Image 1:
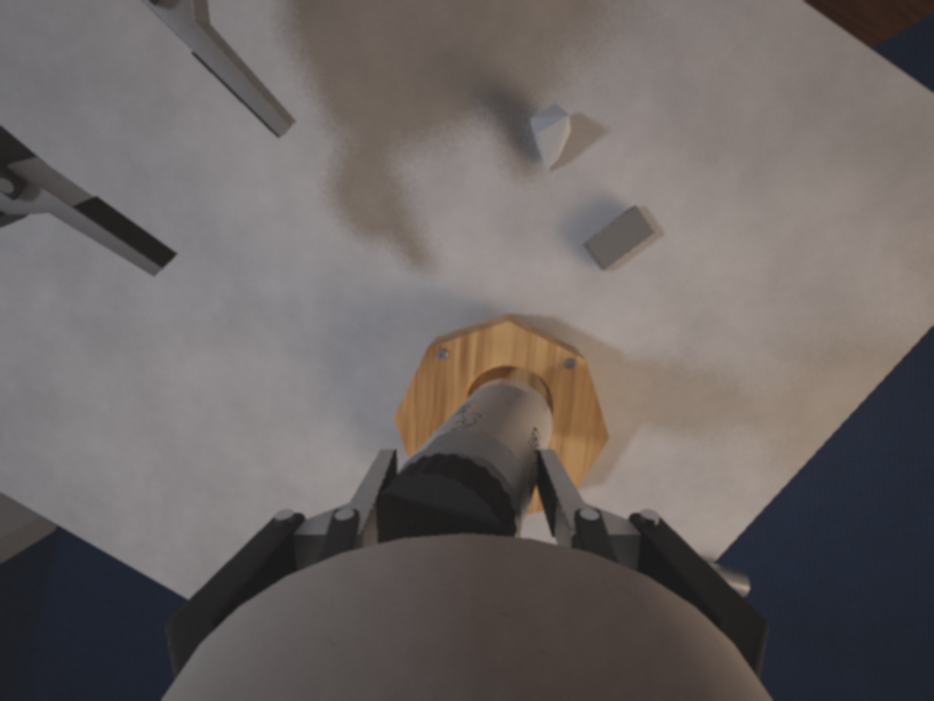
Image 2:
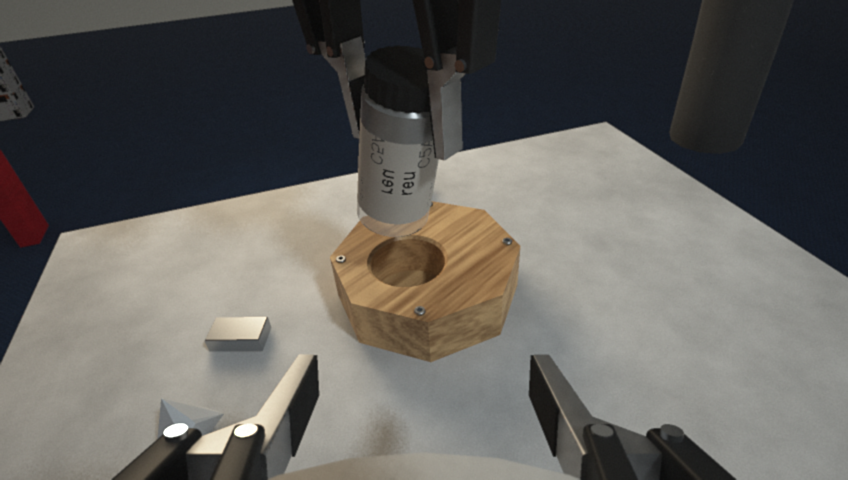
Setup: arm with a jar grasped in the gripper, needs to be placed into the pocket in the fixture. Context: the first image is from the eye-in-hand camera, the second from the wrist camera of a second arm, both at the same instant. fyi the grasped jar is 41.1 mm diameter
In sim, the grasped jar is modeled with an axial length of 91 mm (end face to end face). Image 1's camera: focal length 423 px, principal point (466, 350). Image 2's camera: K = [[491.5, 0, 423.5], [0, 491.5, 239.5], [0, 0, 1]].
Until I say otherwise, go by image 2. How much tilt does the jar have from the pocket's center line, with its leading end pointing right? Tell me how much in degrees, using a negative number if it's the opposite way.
-9
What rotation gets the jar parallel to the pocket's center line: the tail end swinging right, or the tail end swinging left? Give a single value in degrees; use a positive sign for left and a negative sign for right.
9
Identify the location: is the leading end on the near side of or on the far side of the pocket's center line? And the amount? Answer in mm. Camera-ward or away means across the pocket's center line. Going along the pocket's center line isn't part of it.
near side, 5.7 mm
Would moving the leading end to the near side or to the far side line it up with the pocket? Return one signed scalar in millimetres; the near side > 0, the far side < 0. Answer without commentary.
-5.7
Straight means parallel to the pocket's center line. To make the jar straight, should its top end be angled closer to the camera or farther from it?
It should be angled farther from the camera.
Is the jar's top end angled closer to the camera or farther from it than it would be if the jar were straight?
It's angled closer to the camera.
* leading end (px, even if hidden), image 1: (508, 419)
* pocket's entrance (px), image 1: (506, 407)
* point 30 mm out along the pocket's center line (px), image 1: (507, 428)
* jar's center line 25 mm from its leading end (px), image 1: (495, 441)
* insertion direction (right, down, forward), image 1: [0.08, -0.21, 0.97]
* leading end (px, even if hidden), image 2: (392, 213)
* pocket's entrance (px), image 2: (407, 259)
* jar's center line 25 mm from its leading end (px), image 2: (396, 180)
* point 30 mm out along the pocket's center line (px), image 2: (403, 220)
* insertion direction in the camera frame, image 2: [0.05, 0.79, 0.61]
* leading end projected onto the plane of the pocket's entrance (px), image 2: (398, 266)
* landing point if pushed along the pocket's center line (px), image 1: (507, 393)
